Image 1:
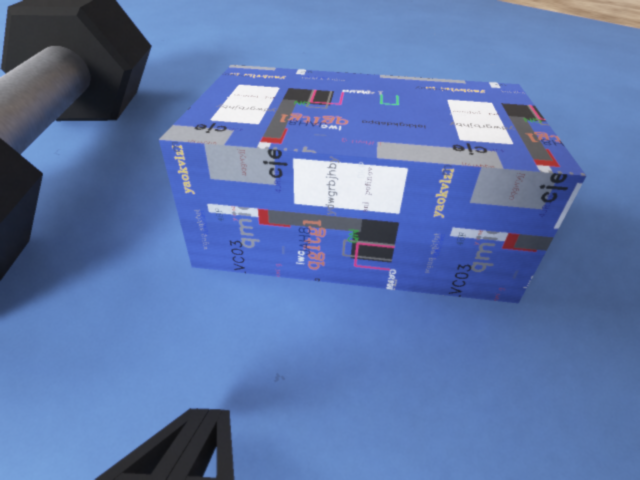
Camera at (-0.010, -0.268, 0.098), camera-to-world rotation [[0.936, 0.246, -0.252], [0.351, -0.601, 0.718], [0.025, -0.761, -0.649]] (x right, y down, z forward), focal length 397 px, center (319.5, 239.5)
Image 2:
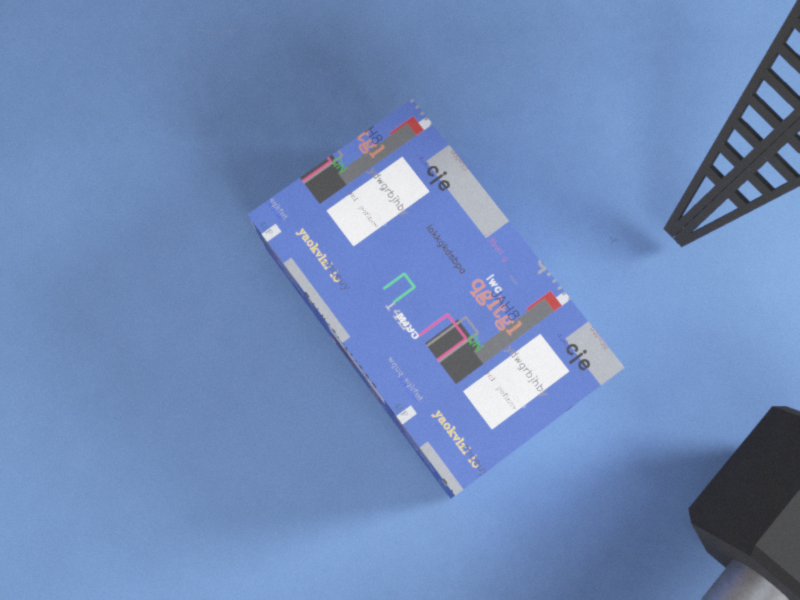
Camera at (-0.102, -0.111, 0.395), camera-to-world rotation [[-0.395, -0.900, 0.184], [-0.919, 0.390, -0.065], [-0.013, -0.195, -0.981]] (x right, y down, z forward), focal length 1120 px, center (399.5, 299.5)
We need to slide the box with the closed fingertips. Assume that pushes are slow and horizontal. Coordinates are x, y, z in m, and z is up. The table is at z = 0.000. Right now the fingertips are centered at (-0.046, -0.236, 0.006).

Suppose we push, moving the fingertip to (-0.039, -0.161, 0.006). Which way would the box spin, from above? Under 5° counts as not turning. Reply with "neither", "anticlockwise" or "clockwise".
neither

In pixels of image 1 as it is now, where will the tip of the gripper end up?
(339, 237)

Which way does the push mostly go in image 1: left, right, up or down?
up

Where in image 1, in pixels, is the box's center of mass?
(361, 172)

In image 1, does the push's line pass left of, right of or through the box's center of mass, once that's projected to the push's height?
Through it

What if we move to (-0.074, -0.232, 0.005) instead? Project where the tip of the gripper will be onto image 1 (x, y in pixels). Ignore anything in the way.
(123, 370)

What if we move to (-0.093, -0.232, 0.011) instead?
(59, 335)

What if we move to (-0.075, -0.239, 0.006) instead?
(97, 392)
